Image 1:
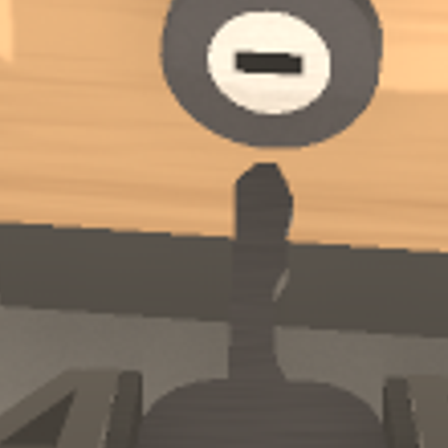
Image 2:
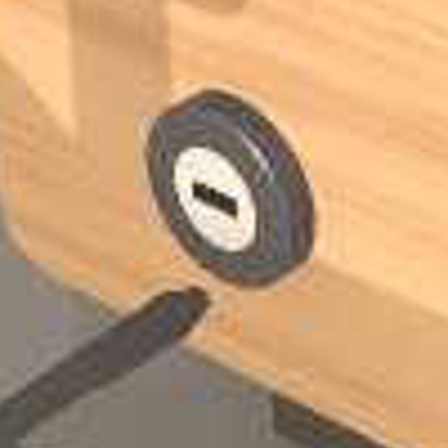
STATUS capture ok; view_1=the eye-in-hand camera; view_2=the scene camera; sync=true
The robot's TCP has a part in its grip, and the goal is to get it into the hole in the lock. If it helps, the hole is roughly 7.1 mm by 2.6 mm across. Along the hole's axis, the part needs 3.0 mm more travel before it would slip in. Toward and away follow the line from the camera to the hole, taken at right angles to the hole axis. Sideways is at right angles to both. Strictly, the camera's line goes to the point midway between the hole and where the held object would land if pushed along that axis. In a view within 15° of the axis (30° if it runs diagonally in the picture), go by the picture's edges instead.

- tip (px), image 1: [266, 169]
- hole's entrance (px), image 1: [269, 63]
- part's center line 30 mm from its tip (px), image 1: [263, 369]
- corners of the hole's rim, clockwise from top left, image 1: [233, 50], [304, 54], [304, 75], [234, 71]
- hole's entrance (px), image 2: [215, 198]
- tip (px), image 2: [202, 296]
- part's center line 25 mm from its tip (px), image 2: [41, 408]
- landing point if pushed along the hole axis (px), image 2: [222, 284]
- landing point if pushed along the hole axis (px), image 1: [269, 151]
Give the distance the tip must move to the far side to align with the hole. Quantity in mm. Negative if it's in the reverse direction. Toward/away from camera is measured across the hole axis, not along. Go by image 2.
-7.1
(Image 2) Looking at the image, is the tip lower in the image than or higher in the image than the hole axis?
lower
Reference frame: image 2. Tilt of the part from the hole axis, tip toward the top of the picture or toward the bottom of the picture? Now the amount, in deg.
up, 4 degrees
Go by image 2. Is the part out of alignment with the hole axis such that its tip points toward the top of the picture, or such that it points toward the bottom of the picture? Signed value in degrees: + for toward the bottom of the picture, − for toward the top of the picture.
-4
